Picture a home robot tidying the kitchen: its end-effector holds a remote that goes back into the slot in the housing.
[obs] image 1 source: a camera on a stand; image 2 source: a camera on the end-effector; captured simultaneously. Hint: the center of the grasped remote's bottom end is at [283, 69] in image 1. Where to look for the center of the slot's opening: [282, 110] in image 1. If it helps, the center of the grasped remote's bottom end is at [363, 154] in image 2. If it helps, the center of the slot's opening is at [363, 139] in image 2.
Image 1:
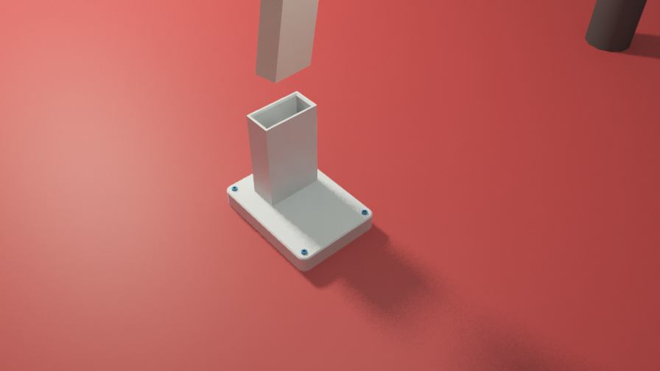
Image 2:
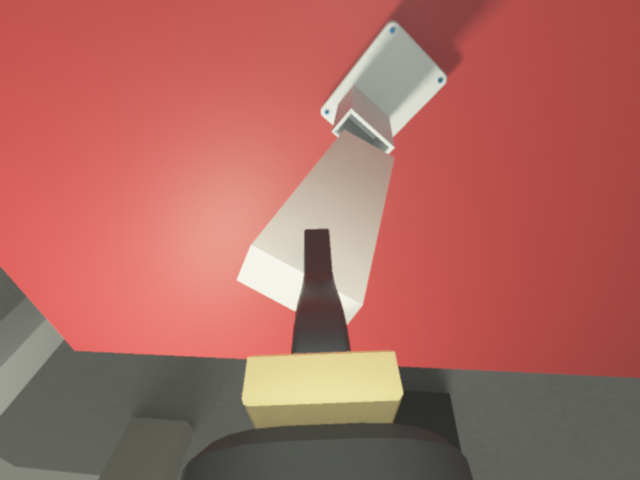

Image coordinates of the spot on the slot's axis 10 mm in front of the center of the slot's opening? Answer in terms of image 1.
[281, 97]
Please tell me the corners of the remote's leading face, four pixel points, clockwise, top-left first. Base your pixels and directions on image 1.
[255, 74], [291, 56], [310, 65], [275, 83]
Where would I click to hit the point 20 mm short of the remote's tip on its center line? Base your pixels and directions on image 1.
[286, 38]
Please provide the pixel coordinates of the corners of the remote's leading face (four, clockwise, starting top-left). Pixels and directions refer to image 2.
[344, 129], [394, 157], [382, 177], [333, 150]
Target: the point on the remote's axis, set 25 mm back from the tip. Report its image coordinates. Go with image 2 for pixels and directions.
[357, 166]
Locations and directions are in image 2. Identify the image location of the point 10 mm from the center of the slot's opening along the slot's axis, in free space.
[363, 145]
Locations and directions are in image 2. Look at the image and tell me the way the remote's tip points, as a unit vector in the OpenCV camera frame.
[0.25, -0.52, 0.82]
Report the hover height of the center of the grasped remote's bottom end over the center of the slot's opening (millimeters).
30.7
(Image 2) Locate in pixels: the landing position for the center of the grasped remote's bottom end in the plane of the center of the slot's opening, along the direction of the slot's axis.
[363, 136]
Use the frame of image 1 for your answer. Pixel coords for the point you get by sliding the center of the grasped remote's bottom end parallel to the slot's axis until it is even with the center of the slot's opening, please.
[285, 110]
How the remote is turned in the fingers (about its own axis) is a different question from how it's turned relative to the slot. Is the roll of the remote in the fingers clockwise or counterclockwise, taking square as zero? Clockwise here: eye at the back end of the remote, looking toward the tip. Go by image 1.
Clockwise
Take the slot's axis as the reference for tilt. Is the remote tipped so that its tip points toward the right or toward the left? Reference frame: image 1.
Its tip points toward the left.
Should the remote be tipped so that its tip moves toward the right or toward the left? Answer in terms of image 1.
Its tip should move toward the right.
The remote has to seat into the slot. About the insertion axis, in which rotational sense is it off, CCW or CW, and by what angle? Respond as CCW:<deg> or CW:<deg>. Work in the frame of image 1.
CCW:15
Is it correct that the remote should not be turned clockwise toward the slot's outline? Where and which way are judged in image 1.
No
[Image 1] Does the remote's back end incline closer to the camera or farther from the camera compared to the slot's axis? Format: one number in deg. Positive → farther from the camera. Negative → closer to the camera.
6
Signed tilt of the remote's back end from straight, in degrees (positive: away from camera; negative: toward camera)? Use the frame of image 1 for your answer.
+6°
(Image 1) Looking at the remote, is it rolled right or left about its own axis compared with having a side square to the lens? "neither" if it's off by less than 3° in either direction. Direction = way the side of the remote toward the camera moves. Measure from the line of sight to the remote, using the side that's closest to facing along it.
Left
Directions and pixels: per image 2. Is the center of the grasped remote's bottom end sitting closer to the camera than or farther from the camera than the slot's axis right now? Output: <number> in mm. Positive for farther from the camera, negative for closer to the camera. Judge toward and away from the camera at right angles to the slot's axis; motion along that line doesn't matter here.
-2.4
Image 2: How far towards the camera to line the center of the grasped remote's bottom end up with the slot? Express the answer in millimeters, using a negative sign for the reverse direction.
-2.4
